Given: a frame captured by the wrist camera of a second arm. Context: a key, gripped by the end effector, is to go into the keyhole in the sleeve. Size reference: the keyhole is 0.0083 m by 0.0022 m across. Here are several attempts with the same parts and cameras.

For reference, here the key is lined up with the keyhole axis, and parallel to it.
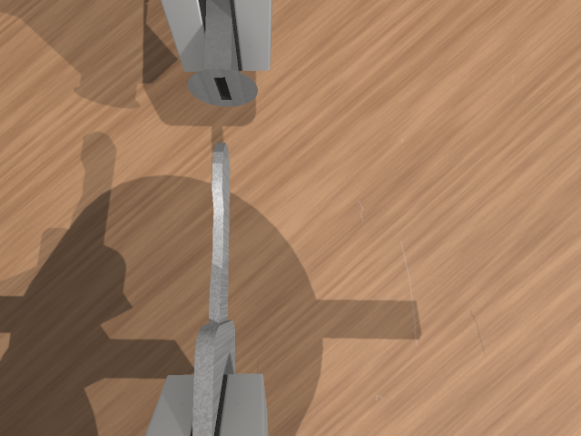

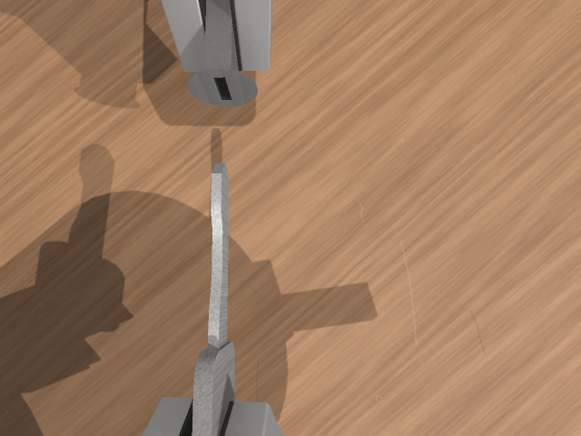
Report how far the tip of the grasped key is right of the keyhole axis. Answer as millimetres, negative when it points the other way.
-0.1
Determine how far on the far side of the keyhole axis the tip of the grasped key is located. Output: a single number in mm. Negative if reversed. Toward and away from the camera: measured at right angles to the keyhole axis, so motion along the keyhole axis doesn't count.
+0.1
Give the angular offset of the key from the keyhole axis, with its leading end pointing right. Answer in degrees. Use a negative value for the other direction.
0
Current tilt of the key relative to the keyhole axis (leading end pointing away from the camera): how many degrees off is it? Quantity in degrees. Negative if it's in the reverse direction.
0
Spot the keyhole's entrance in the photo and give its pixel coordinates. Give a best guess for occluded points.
[223, 89]

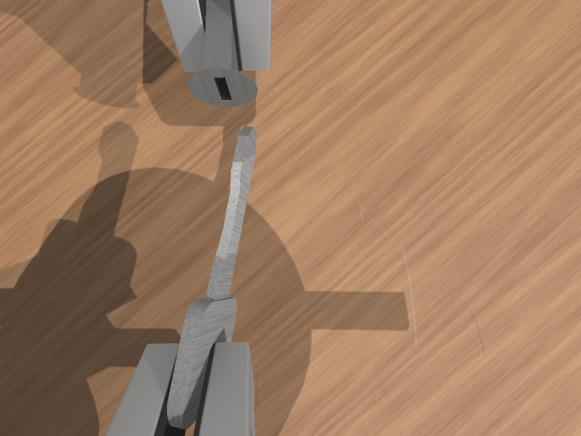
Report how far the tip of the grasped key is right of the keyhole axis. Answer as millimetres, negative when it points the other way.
+5.5
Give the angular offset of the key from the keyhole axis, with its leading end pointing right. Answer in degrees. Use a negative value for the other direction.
+10
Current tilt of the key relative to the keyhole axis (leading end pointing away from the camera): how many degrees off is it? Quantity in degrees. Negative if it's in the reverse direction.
-5
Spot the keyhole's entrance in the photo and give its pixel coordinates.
[223, 89]

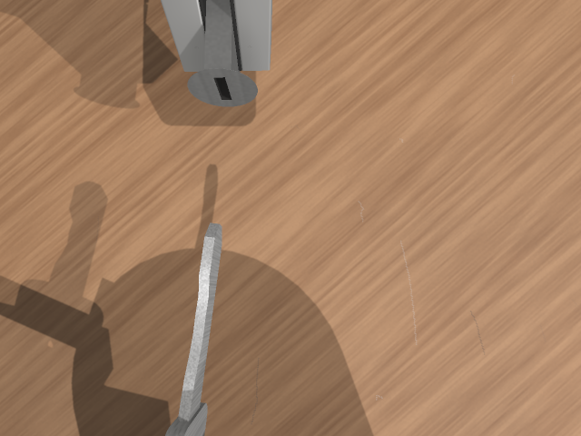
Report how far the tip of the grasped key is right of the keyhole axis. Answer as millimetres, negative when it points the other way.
-0.8
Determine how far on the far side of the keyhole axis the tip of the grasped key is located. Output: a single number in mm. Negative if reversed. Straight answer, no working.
+1.0
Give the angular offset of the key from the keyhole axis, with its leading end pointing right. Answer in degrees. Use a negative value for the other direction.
+7
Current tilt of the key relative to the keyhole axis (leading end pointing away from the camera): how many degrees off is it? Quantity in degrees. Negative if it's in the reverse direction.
-2
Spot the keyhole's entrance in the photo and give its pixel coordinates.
[223, 89]

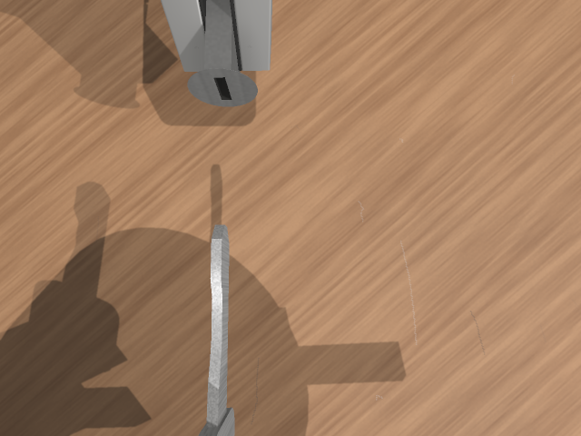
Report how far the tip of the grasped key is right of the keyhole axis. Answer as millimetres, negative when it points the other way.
+0.1
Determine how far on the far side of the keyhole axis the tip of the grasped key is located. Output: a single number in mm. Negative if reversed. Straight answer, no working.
+0.1
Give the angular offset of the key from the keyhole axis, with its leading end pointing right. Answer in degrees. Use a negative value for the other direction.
0
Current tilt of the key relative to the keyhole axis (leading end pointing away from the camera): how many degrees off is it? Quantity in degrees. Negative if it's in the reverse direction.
0
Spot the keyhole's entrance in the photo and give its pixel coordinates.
[223, 89]

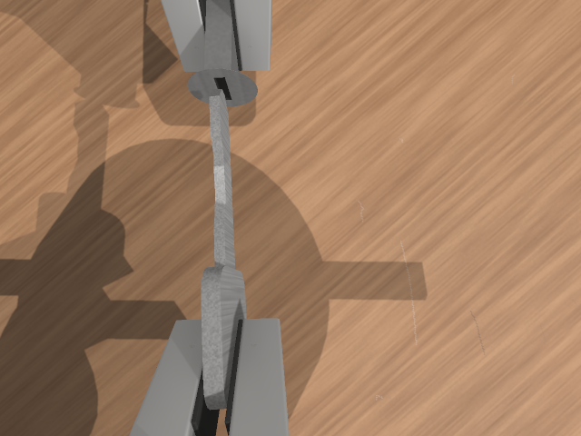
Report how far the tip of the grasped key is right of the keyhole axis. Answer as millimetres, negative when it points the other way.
-0.9
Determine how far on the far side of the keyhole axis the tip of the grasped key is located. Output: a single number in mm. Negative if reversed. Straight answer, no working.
-3.4
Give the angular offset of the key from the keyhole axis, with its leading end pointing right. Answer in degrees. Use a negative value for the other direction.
-3
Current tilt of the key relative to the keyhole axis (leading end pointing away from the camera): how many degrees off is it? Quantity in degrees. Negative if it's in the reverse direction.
+1
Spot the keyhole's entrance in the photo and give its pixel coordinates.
[223, 89]

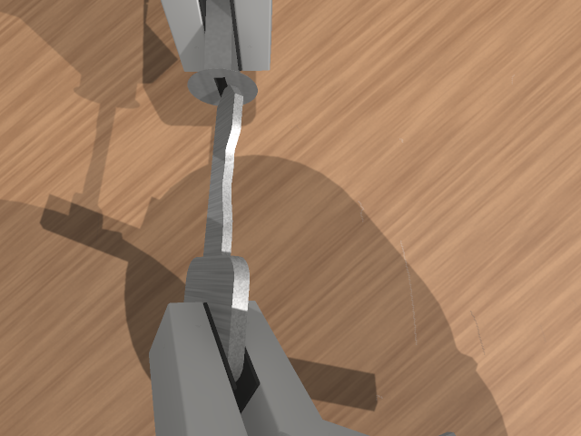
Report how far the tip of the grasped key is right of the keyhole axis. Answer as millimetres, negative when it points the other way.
+1.6
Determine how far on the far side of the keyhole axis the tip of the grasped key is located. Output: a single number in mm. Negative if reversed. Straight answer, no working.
-1.0
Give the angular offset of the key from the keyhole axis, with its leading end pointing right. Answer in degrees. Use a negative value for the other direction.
+4
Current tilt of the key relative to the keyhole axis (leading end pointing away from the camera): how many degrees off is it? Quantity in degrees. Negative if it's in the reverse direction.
-2
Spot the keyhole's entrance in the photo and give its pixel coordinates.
[223, 89]

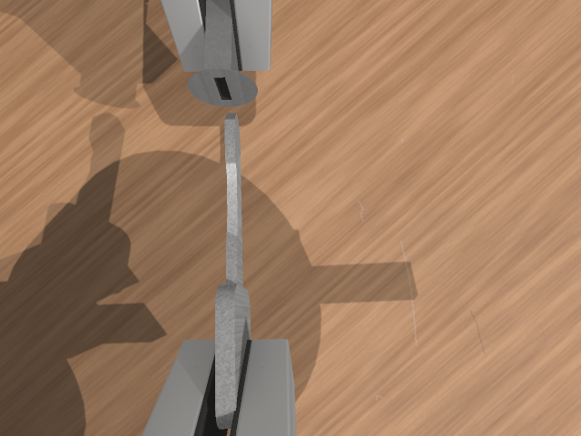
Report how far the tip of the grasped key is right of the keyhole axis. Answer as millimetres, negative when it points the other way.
+1.9
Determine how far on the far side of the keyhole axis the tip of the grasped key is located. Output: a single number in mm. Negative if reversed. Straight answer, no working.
-0.5
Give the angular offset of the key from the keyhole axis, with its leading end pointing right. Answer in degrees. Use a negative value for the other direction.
-1
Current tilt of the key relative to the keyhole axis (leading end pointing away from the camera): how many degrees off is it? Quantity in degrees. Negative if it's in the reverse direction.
+4
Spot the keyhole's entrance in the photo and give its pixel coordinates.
[223, 89]
